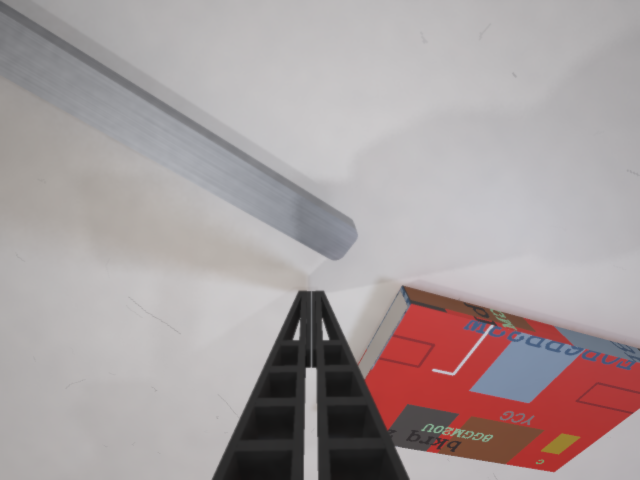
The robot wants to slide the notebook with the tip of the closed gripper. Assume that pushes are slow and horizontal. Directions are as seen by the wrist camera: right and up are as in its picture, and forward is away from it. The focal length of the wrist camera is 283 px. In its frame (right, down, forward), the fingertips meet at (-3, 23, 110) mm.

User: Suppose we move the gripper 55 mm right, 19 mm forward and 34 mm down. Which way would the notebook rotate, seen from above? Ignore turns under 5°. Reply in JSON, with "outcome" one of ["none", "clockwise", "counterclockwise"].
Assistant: {"outcome": "none"}

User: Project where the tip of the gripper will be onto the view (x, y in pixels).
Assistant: (432, 365)

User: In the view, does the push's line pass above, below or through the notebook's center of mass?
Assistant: Through it

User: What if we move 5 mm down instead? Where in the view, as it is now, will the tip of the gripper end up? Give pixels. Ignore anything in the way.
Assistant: (311, 311)
